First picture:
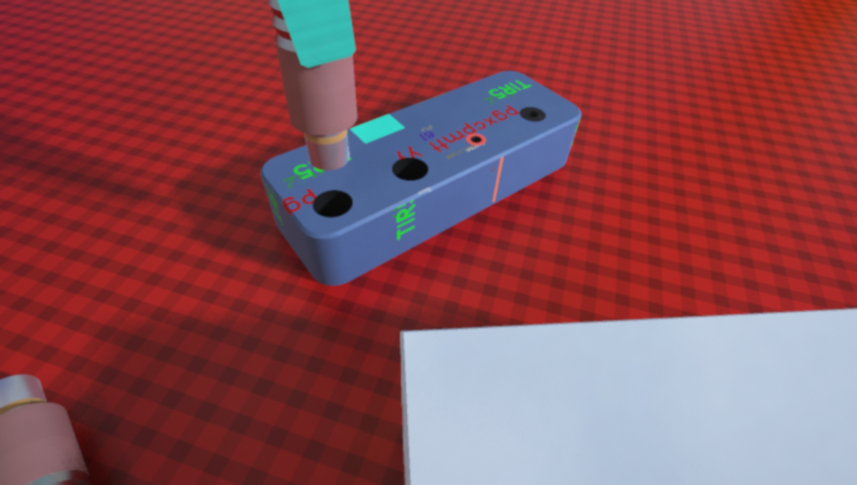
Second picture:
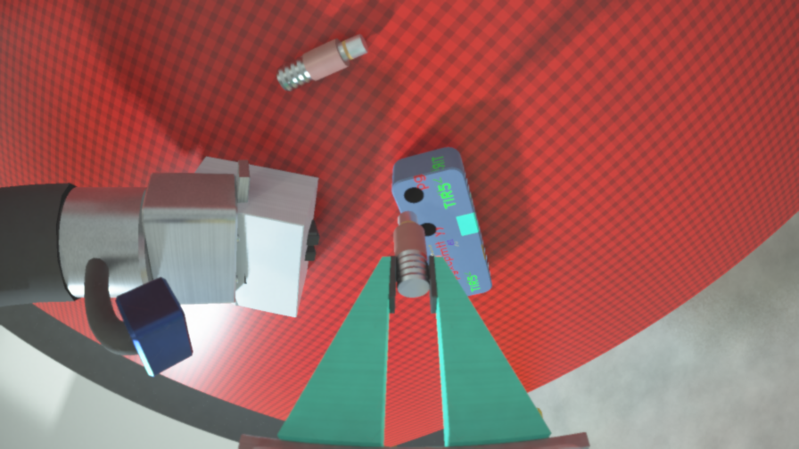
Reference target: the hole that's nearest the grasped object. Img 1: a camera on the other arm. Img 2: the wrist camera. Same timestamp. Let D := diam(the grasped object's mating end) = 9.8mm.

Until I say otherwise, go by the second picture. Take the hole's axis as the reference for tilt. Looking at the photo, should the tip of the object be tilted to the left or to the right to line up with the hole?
To the right.

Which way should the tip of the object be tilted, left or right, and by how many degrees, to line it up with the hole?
Right, 3 degrees

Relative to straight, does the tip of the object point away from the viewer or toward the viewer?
toward

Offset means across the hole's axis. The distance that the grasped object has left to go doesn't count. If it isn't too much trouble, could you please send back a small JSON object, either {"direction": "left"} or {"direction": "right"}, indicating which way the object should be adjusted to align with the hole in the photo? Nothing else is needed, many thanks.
{"direction": "right"}

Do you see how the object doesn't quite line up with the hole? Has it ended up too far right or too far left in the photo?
It's ended up too far left.

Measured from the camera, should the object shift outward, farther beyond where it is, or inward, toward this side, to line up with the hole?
Inward

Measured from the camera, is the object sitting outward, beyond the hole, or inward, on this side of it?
Outward

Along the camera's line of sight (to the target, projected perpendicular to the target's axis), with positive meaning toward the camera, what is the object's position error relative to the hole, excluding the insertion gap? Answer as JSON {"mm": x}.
{"mm": -0.7}
